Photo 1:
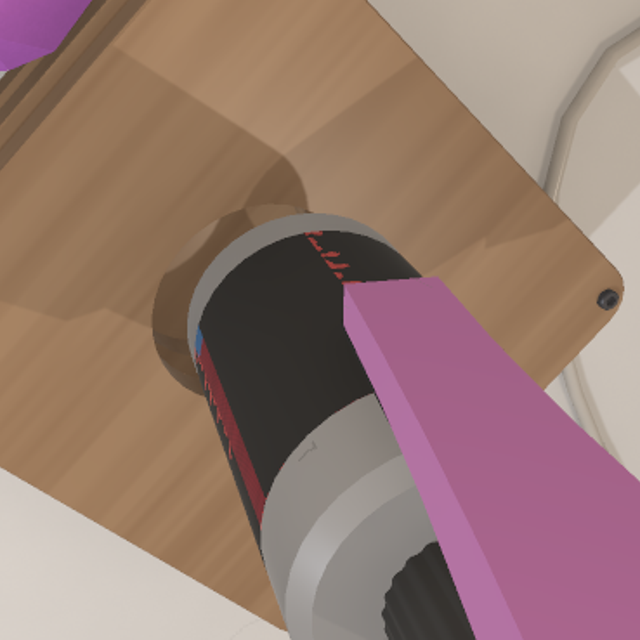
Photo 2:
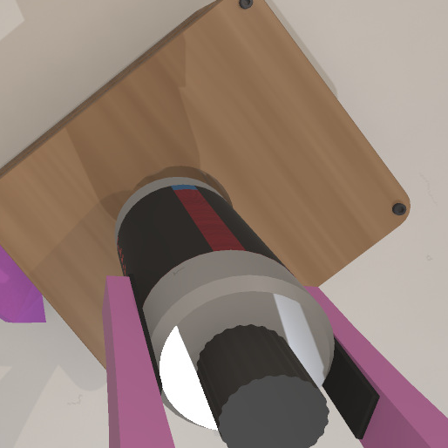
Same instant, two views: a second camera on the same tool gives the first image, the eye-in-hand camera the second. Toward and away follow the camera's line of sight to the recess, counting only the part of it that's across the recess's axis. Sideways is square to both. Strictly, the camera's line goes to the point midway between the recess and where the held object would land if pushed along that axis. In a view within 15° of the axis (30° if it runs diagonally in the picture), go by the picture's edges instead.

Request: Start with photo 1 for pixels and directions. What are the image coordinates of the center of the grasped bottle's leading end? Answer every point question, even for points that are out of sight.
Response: [297, 312]
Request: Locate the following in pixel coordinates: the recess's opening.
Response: [256, 306]
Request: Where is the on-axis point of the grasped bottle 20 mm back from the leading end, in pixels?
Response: [342, 387]
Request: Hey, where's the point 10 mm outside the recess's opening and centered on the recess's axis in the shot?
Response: [282, 335]
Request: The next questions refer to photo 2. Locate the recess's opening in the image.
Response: [178, 221]
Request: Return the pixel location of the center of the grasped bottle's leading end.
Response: [172, 229]
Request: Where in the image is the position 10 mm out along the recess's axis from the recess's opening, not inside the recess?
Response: [187, 230]
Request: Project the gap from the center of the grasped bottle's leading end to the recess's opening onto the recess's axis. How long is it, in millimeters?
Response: 13 mm
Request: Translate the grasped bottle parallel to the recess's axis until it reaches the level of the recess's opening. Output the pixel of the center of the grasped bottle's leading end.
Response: [161, 217]
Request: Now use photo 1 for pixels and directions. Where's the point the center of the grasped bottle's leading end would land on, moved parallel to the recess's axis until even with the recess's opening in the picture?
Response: [261, 275]
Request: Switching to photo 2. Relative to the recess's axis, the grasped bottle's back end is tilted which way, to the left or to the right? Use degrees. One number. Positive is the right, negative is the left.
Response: -1
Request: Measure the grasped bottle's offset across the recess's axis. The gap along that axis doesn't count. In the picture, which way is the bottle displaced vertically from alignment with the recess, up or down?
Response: Up
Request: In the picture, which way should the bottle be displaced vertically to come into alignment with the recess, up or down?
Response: Down
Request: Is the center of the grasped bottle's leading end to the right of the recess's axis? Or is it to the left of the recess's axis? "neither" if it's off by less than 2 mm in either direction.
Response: left
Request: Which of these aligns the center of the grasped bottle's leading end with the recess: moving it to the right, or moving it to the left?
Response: right
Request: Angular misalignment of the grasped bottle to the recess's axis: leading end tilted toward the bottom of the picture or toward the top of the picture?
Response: up
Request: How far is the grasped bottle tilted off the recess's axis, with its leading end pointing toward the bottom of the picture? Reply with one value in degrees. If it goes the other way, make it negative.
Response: -9
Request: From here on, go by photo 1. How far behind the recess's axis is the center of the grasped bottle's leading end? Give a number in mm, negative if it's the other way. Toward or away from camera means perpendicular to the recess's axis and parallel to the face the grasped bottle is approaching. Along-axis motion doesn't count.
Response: -4
